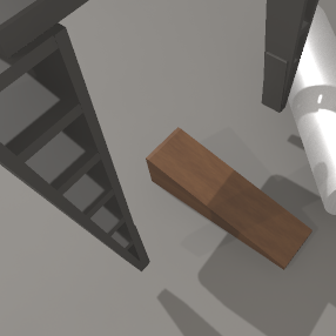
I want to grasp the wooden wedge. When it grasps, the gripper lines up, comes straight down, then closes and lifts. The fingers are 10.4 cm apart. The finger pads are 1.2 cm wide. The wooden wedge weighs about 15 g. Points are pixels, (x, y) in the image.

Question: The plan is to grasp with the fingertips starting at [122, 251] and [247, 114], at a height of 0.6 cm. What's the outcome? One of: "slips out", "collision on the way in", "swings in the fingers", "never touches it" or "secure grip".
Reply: secure grip
